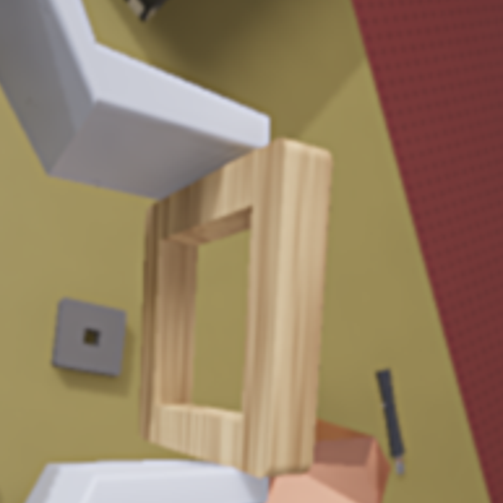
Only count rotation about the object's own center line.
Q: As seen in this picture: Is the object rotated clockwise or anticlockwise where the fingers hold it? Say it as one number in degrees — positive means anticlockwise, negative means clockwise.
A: -7
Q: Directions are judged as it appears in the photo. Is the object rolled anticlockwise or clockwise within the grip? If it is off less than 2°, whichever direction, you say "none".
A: clockwise
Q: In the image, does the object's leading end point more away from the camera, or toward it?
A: away
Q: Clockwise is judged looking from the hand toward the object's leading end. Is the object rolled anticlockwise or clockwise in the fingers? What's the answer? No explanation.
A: clockwise
